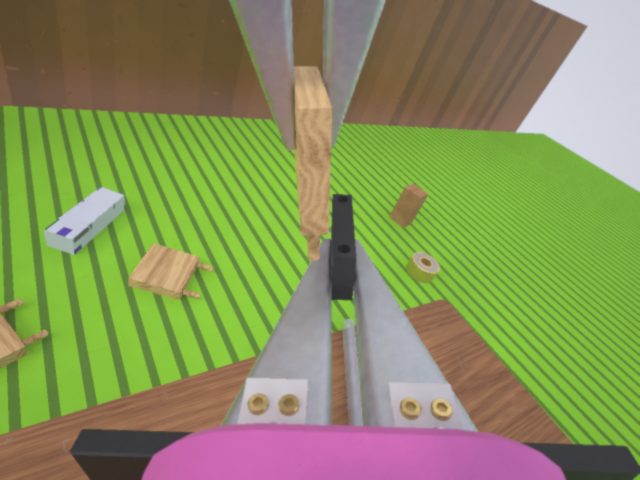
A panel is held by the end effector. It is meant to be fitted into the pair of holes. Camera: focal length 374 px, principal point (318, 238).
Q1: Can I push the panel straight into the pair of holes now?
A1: No. Swing the panel's tail end 3° closer to the camera, pivoting on its leading end. Turn it 6° clockwise, as seen from its tail end. Shift the panel 12.9 mm right and 7.8 mm farther from the camera. Then slide it straight in.
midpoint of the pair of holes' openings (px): (343, 221)
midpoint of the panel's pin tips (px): (310, 231)
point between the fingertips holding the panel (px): (309, 146)
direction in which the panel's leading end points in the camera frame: [-0.01, 0.80, 0.60]
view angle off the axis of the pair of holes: 52°
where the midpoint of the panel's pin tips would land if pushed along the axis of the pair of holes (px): (310, 233)
